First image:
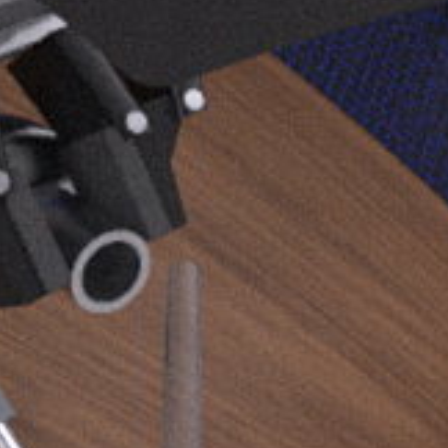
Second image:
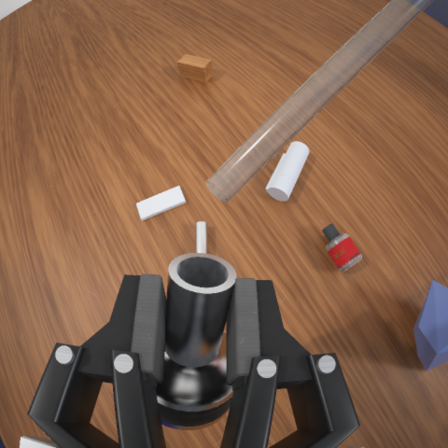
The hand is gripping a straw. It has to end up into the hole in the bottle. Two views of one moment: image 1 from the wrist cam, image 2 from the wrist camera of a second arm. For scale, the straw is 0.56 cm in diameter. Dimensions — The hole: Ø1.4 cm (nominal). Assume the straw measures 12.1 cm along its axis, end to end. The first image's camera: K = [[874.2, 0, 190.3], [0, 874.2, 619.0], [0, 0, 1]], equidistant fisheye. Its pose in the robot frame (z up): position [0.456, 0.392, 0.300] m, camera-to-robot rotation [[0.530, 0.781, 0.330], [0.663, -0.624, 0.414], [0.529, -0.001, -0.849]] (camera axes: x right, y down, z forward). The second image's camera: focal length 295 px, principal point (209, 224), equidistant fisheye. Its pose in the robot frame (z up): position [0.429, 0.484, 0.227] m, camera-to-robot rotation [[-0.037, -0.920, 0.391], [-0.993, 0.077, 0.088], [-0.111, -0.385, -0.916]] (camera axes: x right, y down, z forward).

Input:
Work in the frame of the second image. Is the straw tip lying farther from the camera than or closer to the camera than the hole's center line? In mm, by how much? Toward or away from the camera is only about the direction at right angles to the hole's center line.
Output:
closer, 12.1 mm
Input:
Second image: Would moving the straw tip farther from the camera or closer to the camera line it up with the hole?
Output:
farther
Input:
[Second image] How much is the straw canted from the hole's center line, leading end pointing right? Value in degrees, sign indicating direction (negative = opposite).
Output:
-34.6
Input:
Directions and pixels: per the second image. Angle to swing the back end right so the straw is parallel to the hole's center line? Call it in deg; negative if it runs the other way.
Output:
-34.6
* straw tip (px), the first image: (183, 274)
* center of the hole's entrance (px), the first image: (111, 272)
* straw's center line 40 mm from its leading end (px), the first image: (181, 427)
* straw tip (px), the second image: (216, 192)
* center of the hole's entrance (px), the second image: (202, 271)
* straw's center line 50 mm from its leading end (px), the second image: (393, 18)
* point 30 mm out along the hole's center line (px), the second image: (219, 161)
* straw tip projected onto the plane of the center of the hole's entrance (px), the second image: (200, 300)
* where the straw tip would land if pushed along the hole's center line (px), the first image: (104, 221)
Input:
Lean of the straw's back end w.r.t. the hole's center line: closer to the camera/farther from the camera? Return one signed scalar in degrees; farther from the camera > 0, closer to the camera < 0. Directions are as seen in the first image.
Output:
-23.0
